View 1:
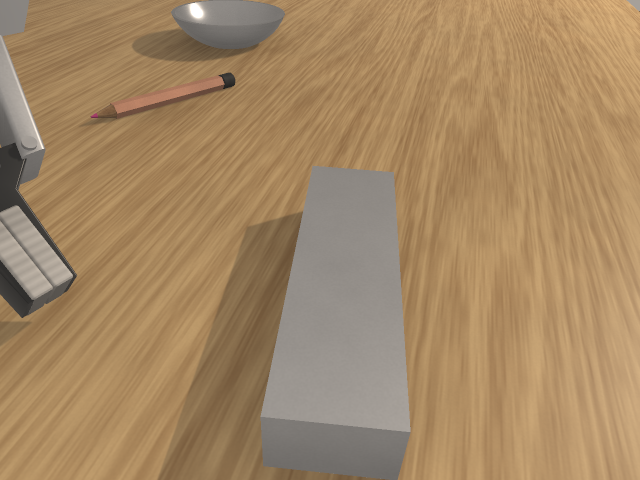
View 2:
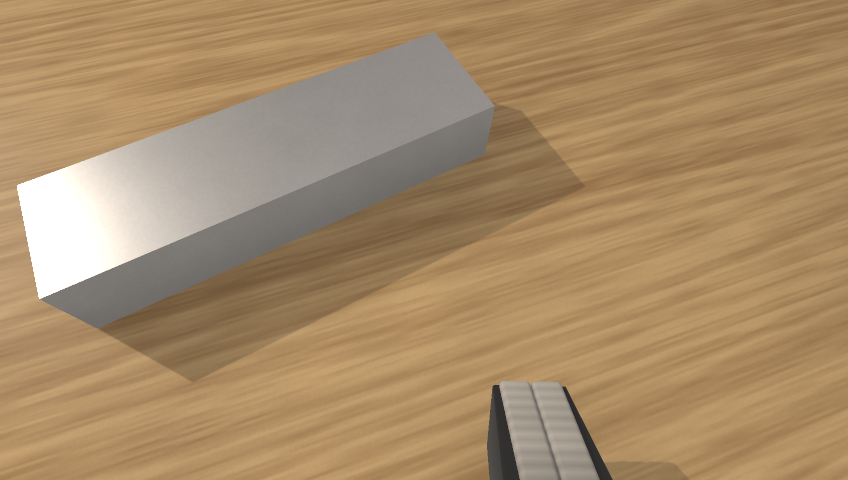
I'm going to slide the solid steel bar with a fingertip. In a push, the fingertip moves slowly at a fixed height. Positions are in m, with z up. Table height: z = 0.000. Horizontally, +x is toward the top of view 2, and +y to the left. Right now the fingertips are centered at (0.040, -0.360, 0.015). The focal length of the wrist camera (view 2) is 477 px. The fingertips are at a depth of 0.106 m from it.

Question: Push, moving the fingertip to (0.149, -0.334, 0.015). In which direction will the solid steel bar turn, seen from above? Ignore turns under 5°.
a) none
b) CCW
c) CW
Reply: b
